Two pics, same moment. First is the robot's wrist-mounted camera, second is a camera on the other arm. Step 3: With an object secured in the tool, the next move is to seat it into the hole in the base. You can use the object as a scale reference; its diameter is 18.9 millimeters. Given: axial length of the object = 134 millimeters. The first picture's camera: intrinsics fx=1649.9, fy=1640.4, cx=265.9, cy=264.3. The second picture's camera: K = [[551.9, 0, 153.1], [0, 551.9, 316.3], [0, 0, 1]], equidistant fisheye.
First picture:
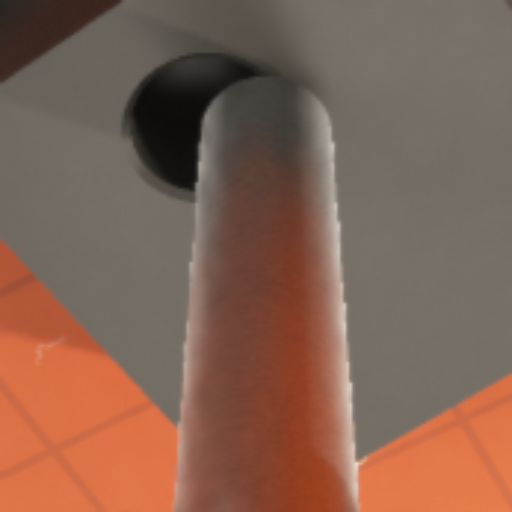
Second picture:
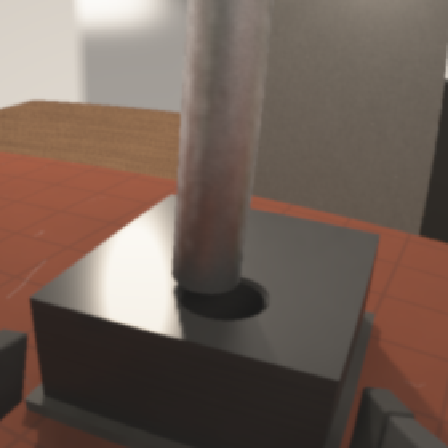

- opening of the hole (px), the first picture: (207, 130)
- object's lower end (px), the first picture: (266, 135)
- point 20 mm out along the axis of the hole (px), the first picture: (215, 197)
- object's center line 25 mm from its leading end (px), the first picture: (266, 221)
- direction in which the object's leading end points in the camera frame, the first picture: [0.00, -0.53, 0.85]
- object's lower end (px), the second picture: (206, 274)
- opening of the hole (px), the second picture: (223, 295)
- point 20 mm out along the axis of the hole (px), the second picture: (228, 225)
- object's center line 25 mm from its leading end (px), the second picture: (214, 190)
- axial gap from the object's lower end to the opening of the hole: 2 mm
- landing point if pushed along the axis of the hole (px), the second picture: (205, 282)
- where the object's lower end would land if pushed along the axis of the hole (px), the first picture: (264, 127)

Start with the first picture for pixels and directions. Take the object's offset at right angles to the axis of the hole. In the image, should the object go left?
Yes

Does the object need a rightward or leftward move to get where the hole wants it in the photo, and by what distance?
Leftward, 8 mm

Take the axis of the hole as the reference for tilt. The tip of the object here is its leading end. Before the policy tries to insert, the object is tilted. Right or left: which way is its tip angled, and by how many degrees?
Right, 5 degrees

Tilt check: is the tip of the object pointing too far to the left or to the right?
right

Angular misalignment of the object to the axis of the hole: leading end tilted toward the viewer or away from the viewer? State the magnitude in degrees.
1° away

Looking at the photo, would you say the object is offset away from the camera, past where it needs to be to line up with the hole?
Yes

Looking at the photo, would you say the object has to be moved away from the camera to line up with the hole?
No

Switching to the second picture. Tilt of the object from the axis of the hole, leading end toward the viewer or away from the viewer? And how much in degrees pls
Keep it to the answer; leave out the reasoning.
4° away

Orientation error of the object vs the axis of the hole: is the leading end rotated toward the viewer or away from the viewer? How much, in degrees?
4° away
